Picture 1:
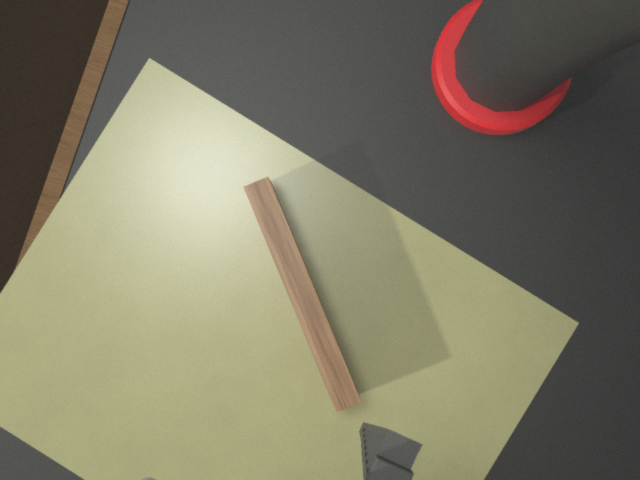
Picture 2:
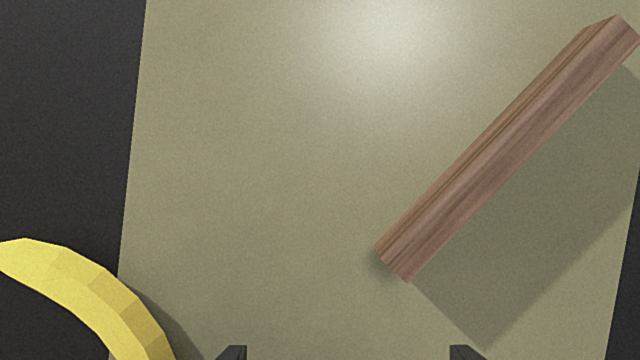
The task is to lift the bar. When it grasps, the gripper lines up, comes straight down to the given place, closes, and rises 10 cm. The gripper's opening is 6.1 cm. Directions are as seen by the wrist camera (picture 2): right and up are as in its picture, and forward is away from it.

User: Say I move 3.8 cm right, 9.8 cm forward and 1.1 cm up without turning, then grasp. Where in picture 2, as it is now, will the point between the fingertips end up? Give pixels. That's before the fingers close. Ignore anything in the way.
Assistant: [415, 265]

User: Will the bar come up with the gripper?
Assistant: No.

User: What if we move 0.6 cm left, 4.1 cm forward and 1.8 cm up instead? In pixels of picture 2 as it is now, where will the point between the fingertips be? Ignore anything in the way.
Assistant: [325, 269]
